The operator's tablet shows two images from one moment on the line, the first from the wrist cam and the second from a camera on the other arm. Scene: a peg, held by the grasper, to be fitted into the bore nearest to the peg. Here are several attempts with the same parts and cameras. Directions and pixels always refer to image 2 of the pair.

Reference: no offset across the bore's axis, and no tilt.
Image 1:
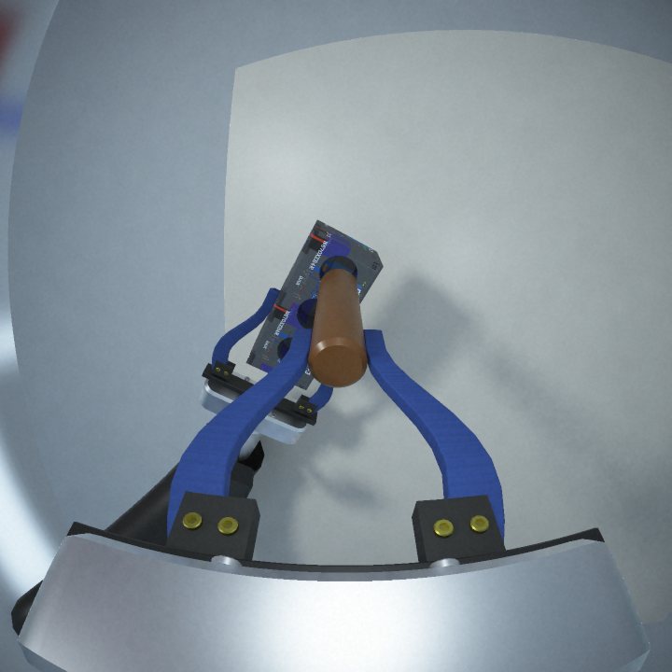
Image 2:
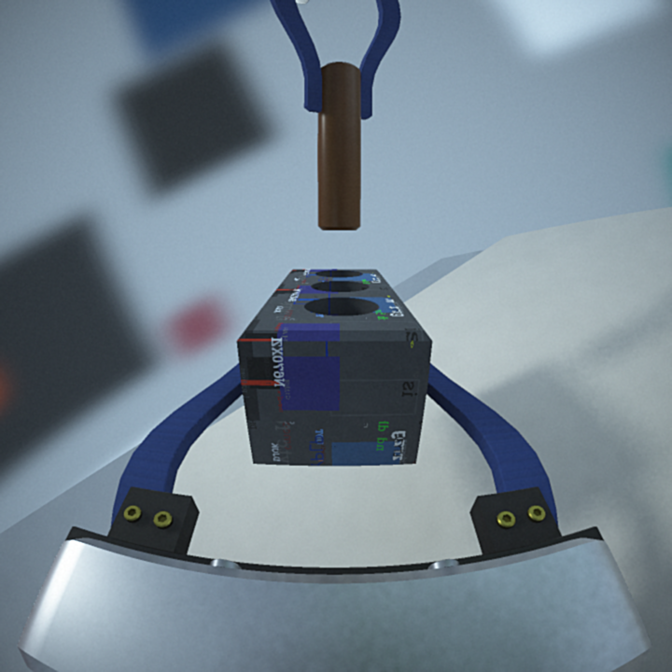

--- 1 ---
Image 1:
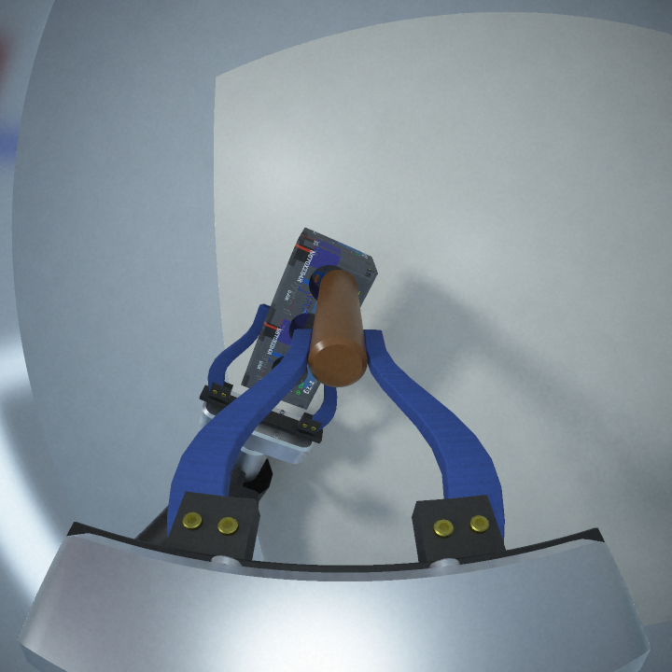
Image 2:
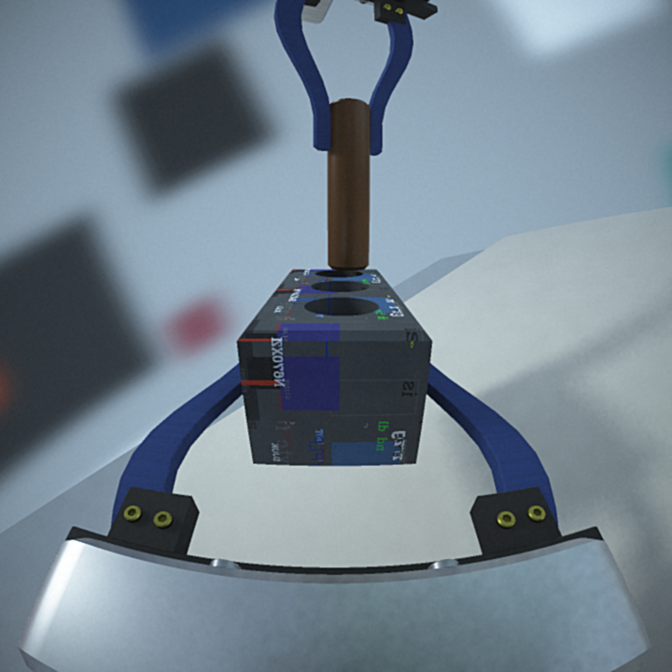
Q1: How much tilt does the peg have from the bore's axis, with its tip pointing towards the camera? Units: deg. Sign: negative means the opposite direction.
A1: 0
